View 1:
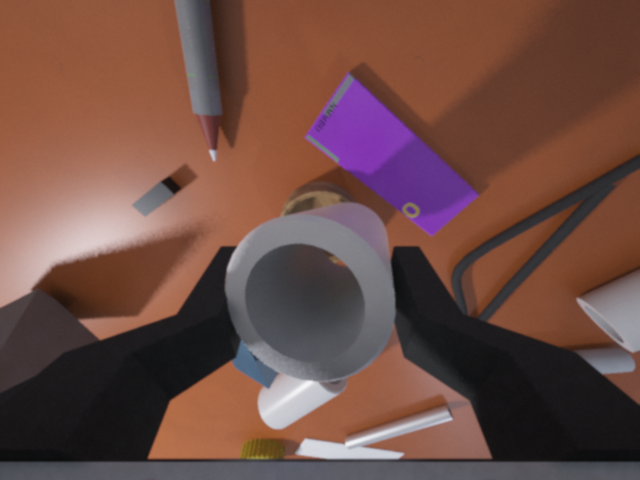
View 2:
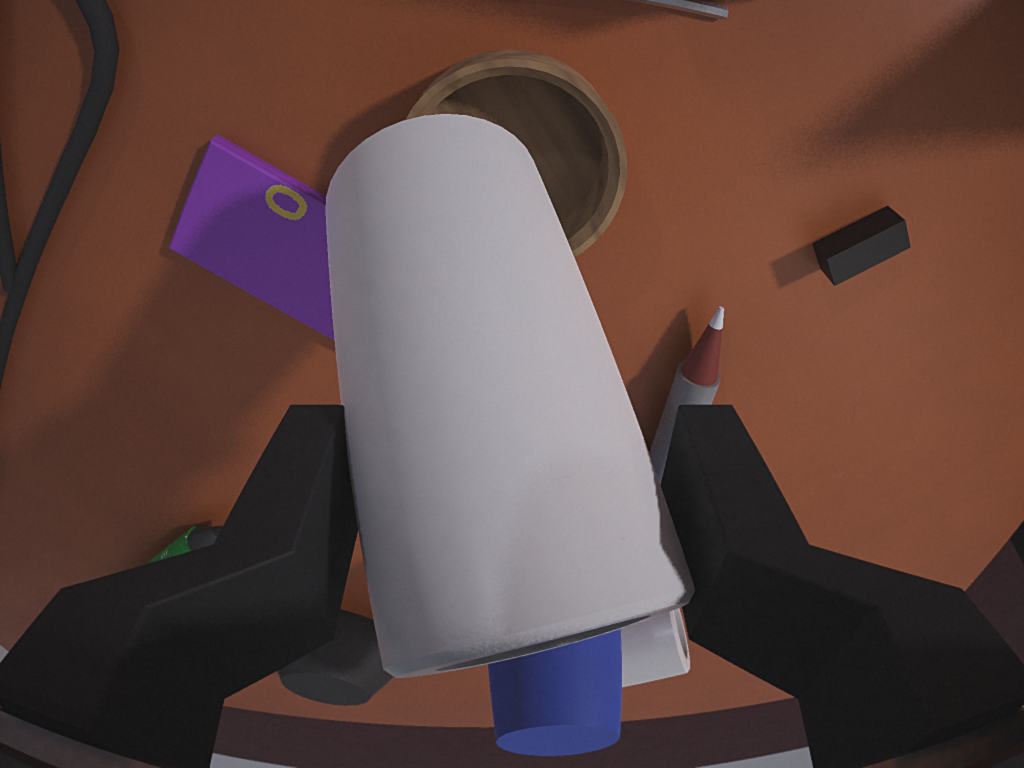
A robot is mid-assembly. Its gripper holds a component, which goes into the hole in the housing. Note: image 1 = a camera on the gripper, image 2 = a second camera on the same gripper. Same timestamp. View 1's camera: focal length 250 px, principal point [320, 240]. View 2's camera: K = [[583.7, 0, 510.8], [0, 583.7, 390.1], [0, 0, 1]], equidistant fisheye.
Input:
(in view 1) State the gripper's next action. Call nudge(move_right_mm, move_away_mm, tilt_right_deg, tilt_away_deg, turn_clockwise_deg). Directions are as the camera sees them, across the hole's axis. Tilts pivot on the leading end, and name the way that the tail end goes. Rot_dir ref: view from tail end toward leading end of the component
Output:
nudge(-14.2, -0.2, 11, 23, 0)
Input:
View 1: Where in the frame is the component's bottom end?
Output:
[347, 241]
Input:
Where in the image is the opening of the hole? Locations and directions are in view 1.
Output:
[320, 231]
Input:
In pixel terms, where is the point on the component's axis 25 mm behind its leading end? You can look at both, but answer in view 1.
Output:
[339, 252]
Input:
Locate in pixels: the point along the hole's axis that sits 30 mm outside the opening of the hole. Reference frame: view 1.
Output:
[320, 264]
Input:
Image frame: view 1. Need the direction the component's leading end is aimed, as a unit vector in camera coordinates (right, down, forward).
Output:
[0.24, -0.18, 0.96]
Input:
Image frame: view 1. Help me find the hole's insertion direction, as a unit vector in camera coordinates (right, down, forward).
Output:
[0.00, -0.53, 0.85]
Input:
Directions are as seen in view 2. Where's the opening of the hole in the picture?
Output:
[510, 173]
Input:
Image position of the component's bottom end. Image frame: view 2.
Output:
[433, 203]
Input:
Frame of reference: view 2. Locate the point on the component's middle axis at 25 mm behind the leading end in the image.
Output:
[458, 307]
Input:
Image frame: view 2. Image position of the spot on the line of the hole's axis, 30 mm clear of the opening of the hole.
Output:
[510, 236]
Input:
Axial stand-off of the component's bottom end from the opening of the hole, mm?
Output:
12.3 mm
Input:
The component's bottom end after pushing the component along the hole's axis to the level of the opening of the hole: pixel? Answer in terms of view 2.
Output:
[440, 180]
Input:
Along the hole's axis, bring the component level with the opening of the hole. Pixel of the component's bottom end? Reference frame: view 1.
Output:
[345, 229]
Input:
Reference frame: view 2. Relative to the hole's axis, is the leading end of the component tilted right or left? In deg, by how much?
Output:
17° left
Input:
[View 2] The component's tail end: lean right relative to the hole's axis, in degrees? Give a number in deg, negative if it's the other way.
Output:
17
